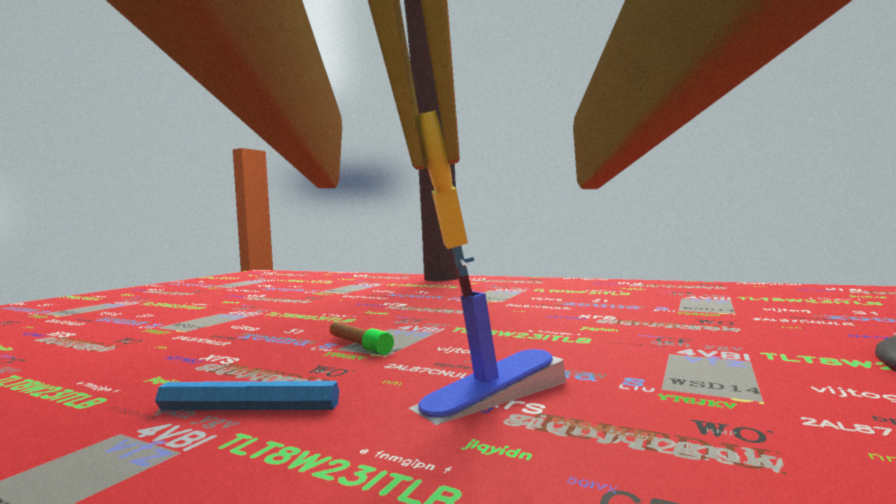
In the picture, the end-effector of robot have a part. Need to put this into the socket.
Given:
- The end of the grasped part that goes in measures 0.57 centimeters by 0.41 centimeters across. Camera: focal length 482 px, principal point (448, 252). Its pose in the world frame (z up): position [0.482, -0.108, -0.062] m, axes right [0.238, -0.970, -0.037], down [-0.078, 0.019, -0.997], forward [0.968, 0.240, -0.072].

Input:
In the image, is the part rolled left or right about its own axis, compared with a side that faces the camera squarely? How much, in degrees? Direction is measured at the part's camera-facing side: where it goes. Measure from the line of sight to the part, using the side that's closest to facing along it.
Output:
Can't tell exactly from this view: probably between 3° right and 41° right. A closer look or another angle would help.

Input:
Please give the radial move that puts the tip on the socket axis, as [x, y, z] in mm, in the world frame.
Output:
[1.7, -2.1, 0.4]

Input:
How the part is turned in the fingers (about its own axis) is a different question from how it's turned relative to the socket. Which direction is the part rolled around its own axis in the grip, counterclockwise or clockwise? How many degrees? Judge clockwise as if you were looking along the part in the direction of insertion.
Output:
Hard to tell from this view: somewhere between 11° clockwise and 27° counterclockwise. I'd look again from closer, or from another side.

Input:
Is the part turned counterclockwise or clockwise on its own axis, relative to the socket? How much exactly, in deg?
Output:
Hard to tell from this view: probably between 55° clockwise and 18° clockwise. I'd look again from closer, or from another side.

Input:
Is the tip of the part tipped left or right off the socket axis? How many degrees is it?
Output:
3° right

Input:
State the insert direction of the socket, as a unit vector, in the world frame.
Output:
[0.12, -0.10, -0.99]

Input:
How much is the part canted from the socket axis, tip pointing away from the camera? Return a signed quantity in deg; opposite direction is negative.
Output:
7

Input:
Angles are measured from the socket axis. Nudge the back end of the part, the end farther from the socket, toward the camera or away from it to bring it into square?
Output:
Away from it
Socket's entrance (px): (472, 294)
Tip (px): (467, 294)
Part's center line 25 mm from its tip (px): (455, 241)
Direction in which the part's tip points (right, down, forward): [0.22, 0.94, 0.28]

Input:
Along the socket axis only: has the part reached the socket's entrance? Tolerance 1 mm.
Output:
Yes
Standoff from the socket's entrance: 0.6 mm
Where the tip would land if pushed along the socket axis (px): (467, 295)
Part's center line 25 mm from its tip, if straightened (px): (458, 239)
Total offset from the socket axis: 2.7 mm
